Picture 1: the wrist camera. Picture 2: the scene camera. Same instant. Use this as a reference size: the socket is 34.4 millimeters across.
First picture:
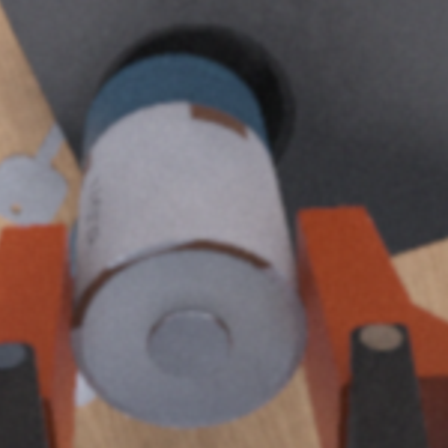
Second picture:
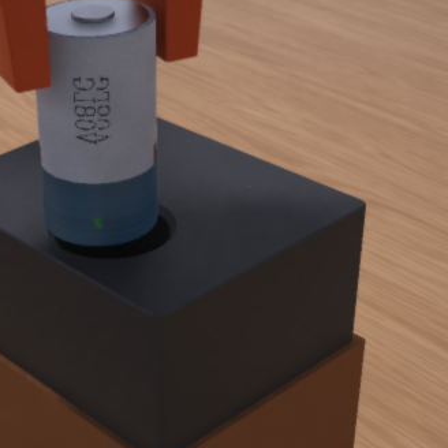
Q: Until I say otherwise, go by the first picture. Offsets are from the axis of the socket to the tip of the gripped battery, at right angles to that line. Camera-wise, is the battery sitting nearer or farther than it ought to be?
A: farther
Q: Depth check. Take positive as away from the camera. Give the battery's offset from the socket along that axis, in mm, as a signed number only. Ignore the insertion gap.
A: +1.1
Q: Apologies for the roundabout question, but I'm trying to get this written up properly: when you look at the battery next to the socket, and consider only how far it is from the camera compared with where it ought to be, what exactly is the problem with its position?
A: It's too far from the camera
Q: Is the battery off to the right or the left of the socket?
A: It's off to the left.
